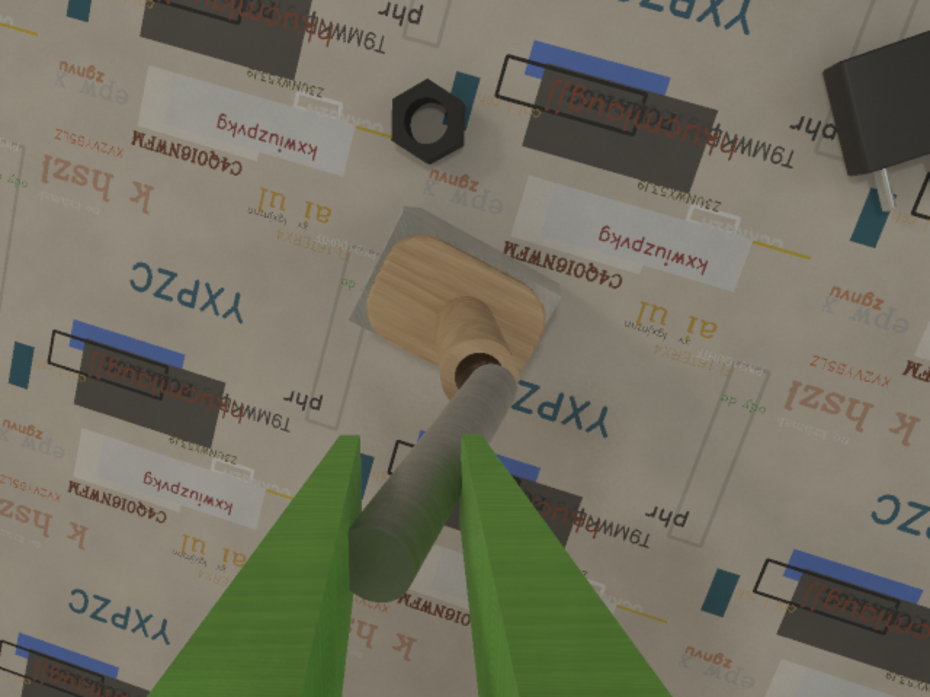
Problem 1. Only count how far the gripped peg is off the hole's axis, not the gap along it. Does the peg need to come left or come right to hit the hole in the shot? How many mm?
Left, 2 mm
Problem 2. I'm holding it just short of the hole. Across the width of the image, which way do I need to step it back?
To the left.
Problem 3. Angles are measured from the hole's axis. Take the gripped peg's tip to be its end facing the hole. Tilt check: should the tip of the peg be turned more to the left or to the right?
left
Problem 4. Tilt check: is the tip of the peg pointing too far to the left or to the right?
right
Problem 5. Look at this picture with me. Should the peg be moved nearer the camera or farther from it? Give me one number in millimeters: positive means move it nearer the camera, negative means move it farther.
+1 mm
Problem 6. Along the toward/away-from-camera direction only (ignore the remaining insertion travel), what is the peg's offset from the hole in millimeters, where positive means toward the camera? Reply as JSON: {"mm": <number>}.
{"mm": -1}
